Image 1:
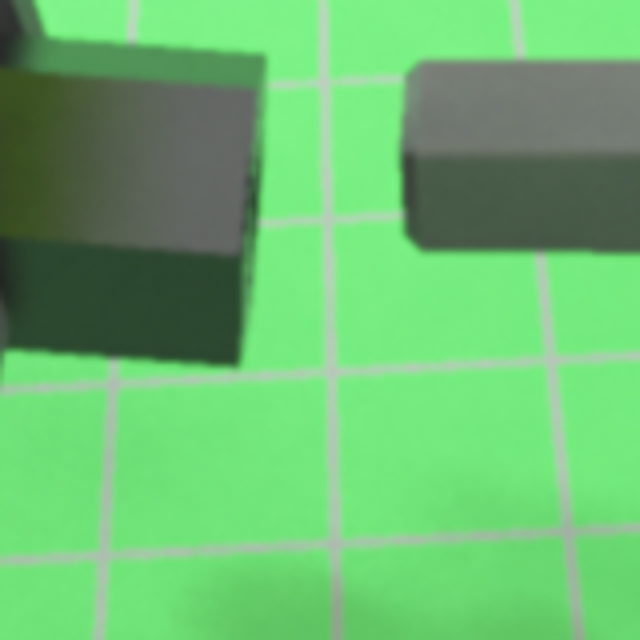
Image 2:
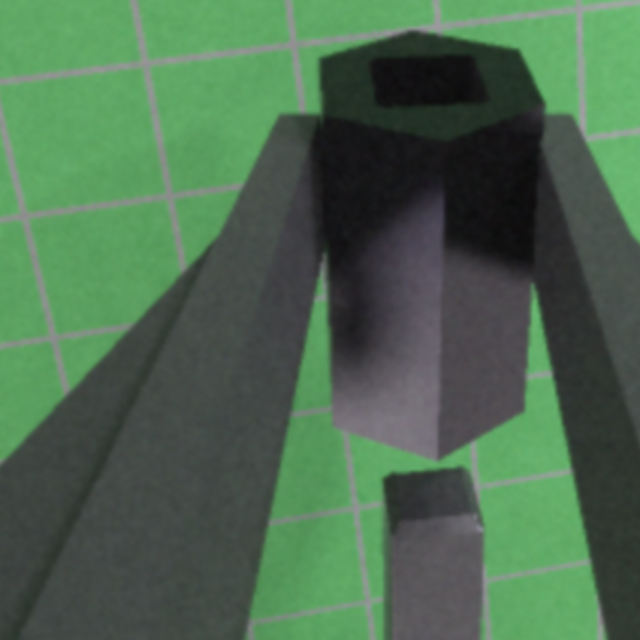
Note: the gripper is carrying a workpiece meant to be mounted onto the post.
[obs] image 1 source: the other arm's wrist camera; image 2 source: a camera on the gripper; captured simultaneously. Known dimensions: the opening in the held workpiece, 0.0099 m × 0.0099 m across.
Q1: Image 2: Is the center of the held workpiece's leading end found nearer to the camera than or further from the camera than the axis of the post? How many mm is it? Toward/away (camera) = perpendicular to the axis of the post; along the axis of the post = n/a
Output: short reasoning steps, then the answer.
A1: Image 2: leading end at (422, 383), post at (432, 493)
Image 1: leading end at (255, 209), post at (403, 155)
Let g be the gap along the axis, d the offset away from image 2's camera, and s the offset to the right in image 2
s ≈ -1.1 mm
In image 2 it looks 10.6 mm out along the axis: 0.75 g + 0.66 d = 10.6
In image 1 it looks 9.9 mm out along the axis: 1.0 g - 0.05 d - 0.04 s = 9.9
Solving: g = 10.1 mm, d = 4.6 mm
Final answer: further, 4.6 mm
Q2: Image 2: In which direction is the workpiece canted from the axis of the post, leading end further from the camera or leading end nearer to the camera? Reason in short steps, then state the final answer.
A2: If it were straight, the workpiece would be seen about 54° from end-on
It's seen about 48° from end-on
Its back end leans 54 - 48 = 6° nearer to the camera, so its leading end points further from the camera
Final answer: further
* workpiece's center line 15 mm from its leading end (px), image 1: (33, 192)
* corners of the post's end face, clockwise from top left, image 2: (389, 470), (463, 463), (477, 516), (398, 524)
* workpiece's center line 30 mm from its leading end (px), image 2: (426, 130)
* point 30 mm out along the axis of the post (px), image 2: (434, 233)
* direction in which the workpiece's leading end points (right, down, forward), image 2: [-0.01, 0.90, 0.44]
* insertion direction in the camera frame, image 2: [-0.01, 0.94, 0.35]
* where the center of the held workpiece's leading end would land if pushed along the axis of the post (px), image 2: (422, 463)
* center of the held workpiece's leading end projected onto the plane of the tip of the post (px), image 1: (405, 210)
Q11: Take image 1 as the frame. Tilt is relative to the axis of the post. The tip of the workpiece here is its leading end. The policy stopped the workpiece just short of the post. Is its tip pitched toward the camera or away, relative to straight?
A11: Its tip is pitched away from the camera.
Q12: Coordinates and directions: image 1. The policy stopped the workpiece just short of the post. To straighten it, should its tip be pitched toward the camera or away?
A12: Its tip should be pitched toward the camera.
